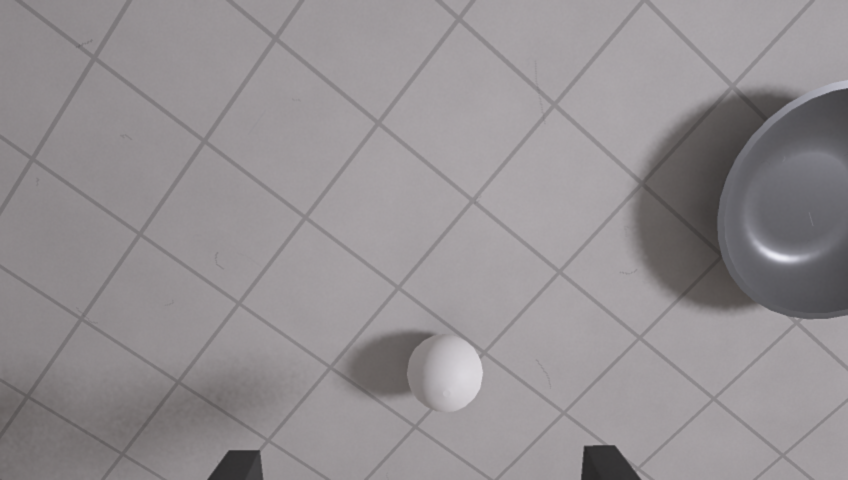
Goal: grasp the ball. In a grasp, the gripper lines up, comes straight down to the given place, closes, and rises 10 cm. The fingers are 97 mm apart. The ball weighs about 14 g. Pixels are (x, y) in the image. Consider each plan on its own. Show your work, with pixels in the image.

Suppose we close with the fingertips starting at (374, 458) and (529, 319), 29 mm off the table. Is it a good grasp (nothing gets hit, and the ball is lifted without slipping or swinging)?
Way in: clear.
The fingers overlap it by 6 mm from their tips.
They meet a corner or a slope.
That's too steep for friction to hold.
Answer: No.

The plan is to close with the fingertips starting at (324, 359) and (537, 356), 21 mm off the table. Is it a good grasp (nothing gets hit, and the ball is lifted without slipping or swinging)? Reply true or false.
Way in: clear.
The fingers overlap it by 14 mm from their tips.
Width at the pads: 33 mm
Once gripped, the pads press on it about 15° from head-on.
Weight: about 14 g
Center of mass: (444, 372), 9 mm horizontally from the middle of where it's gripped
The pads can hold that.
Answer: true

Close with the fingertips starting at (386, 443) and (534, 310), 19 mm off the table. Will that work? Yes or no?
Way in: clear.
The fingers overlap it by 16 mm from their tips.
Width at the pads: 34 mm
Once gripped, the pads press on it about 10° from head-on.
Weight: about 14 g
Center of mass: (444, 372), 6 mm horizontally from the middle of where it's gripped
The pads can hold that.
Answer: Yes

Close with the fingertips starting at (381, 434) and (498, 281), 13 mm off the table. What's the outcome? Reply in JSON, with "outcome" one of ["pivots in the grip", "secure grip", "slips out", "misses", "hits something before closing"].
Way in: clear.
The fingers overlap it by 22 mm from their tips.
Width at the pads: 34 mm
Once gripped, the pads press on it head-on.
Weight: about 14 g
Center of mass: (444, 372), 5 mm horizontally from the middle of where it's gripped
The pads can hold that.
Answer: {"outcome": "secure grip"}

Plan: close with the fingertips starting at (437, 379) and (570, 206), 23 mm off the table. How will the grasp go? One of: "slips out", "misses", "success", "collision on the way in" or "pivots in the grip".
Way in: a finger hits the ball at (443, 396).
Answer: collision on the way in

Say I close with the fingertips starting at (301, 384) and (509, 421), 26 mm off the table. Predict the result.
Way in: clear.
The fingers overlap it by 8 mm from their tips.
They meet a corner or a slope.
That's too steep for friction to hold.
Answer: It slips out of the fingers as they lift.

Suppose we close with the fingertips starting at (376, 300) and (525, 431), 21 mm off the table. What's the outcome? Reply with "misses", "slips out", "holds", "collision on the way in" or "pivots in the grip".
Way in: clear.
The fingers overlap it by 14 mm from their tips.
Width at the pads: 33 mm
Once gripped, the pads press on it about 10° from head-on.
Weight: about 14 g
Center of mass: (444, 372), 6 mm horizontally from the middle of where it's gripped
The pads can hold that.
Answer: holds
